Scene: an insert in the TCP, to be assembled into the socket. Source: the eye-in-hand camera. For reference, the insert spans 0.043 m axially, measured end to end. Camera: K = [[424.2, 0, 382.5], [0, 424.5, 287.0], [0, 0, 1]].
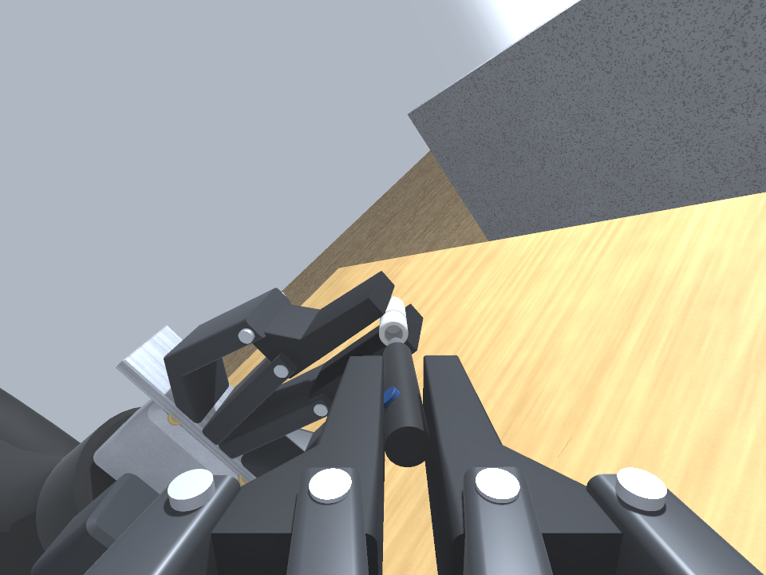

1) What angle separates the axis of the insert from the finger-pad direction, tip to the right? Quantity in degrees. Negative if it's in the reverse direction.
-2
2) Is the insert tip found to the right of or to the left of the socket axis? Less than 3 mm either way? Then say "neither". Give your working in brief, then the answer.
Tip at (395, 344), socket at (393, 334)
Gap along the axis ≈ 1.5 mm
Pushed straight in, it lands at (395, 342)
Its miss has a component of 2.0 px to the right
Scale that way ≈ 3.78 px/mm
Offset = 2.0 / 3.78 = 0.5 mm
Final answer: neither
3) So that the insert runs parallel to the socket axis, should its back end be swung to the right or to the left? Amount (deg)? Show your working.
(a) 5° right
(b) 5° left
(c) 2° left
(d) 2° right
Tip at (395, 344)
30 mm back along its center line: (403, 404)
If it were straight, that would be at (398, 404)
The difference has a component of 4.6 px to the right
At about 5.17 px/mm, that's 4.6 / 5.17 = 0.9 mm
Its back end leans asin(0.9 / 30) = 2° that way, so its tip points to the left
Final answer: c
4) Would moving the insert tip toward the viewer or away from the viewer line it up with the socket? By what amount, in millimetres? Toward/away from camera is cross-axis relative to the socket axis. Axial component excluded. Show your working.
Tip at (395, 344), socket at (393, 334)
Gap along the axis ≈ 1.5 mm
Pushed straight in, it lands at (395, 342)
Its miss has a component of 8.5 px away from the viewer
Scale that way ≈ 3.54 px/mm
Offset = 8.5 / 3.54 = 2.4 mm
Final answer: 2.4 mm toward
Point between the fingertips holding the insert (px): (403, 400)
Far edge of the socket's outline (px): (393, 342)
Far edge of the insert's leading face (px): (396, 352)
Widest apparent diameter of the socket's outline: 18 px
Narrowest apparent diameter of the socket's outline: 17 px
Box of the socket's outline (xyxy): [384, 325, 402, 342]
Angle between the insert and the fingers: 3°
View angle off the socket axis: 21°
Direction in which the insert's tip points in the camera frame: [-0.02, -0.26, 0.97]
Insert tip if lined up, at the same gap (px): (393, 336)
